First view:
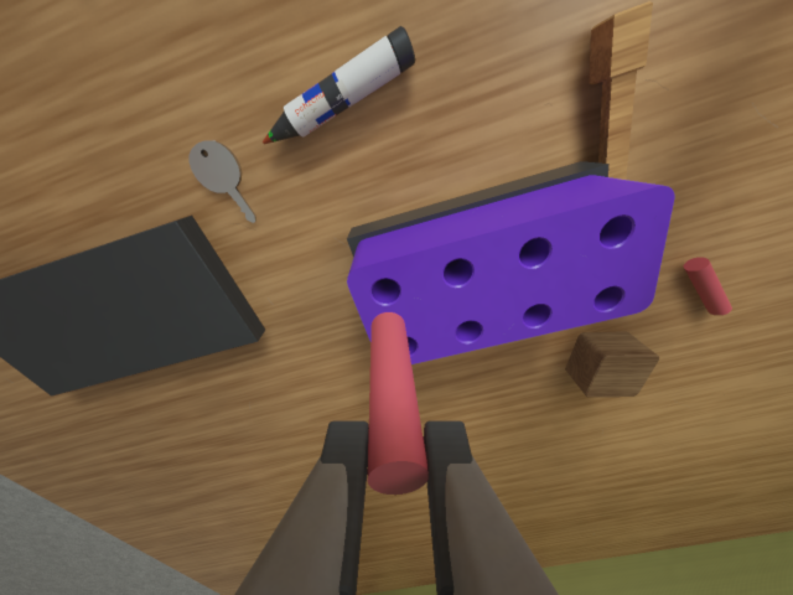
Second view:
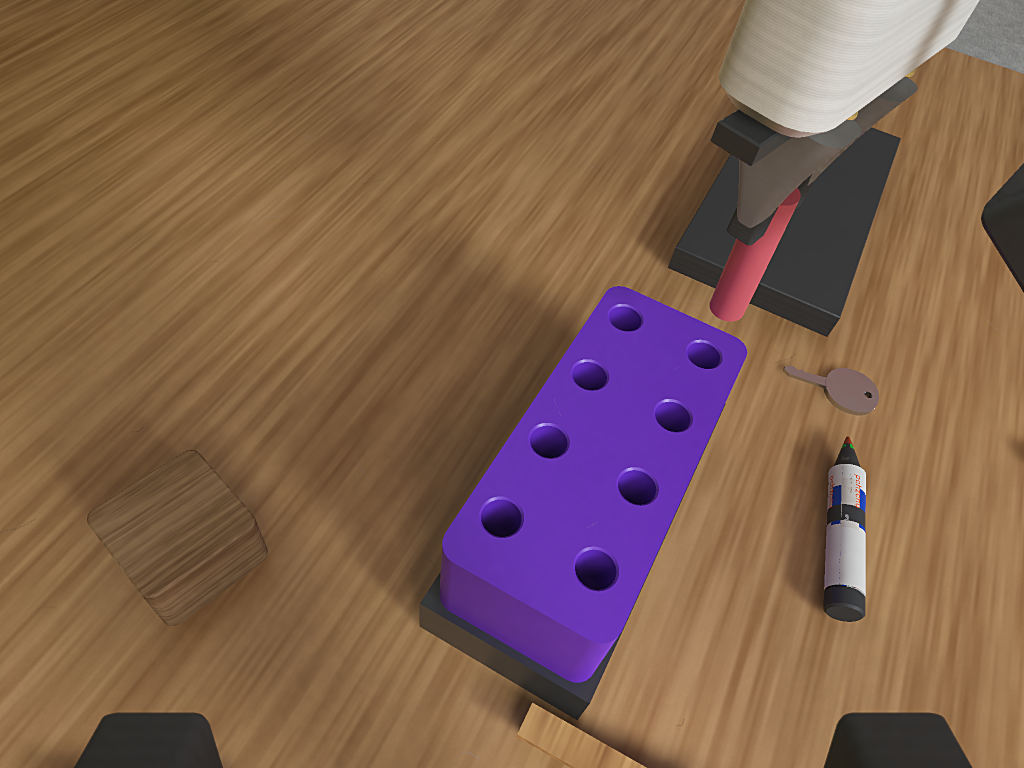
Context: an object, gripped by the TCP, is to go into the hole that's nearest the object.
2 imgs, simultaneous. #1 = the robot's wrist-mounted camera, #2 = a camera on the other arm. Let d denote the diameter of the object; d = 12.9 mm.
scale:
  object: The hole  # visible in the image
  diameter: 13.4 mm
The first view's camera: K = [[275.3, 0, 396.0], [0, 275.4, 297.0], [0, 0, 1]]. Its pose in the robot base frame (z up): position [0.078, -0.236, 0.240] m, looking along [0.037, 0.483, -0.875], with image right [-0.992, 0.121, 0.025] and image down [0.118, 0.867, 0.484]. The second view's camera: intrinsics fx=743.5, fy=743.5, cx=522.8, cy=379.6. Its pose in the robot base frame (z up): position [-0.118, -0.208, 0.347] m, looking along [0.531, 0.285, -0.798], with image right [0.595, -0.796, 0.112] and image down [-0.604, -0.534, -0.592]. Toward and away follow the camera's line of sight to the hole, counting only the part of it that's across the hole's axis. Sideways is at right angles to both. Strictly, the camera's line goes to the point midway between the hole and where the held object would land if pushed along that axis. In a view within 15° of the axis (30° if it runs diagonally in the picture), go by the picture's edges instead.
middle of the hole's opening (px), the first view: (385, 292)
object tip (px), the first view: (388, 326)
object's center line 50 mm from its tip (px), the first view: (397, 458)
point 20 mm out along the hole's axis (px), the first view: (385, 315)
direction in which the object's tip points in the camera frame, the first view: [-0.07, -0.49, 0.87]
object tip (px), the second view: (726, 307)
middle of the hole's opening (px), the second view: (704, 354)
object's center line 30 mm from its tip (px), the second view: (753, 248)
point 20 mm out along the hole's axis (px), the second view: (720, 321)
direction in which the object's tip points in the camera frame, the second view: [-0.07, 0.58, 0.81]
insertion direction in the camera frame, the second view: [-0.11, 0.59, 0.80]
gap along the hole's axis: 28.4 mm
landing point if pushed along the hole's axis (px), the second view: (703, 356)
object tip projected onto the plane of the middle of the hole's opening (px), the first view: (388, 291)

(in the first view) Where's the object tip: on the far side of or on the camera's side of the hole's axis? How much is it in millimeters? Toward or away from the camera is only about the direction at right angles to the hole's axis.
camera's side, 0.2 mm

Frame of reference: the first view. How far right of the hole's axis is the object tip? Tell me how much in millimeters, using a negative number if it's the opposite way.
1.1

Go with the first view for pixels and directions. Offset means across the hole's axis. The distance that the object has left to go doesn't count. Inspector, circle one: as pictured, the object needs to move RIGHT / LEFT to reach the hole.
Left

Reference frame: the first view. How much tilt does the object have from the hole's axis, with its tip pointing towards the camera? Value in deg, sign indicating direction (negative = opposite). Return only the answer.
1

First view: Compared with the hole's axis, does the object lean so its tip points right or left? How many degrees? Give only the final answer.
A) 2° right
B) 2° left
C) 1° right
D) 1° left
B
